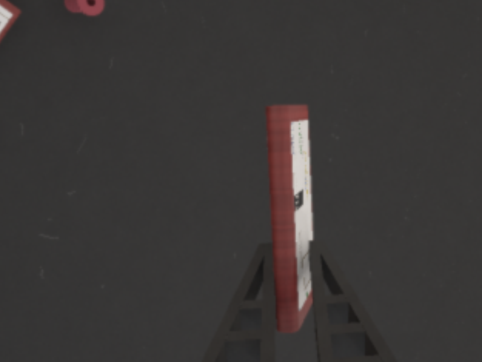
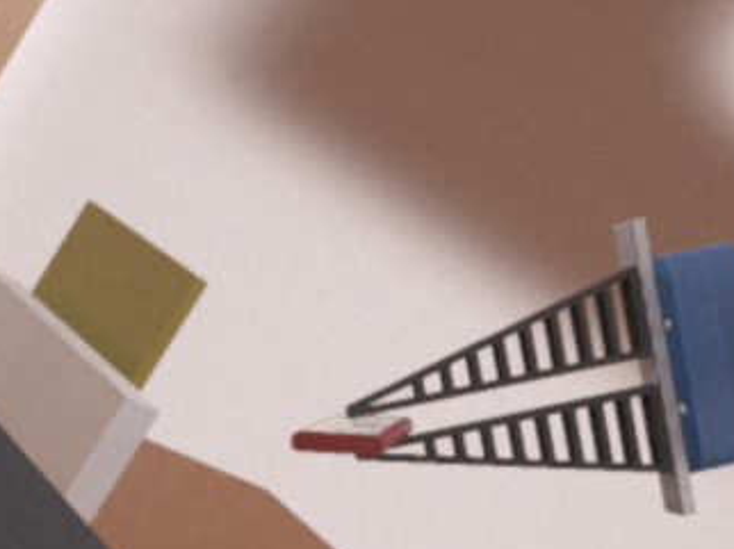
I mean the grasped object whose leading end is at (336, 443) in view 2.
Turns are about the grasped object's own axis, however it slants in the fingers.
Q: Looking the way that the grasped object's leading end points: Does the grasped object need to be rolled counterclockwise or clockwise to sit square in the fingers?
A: Clockwise
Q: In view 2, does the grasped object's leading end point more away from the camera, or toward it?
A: Toward
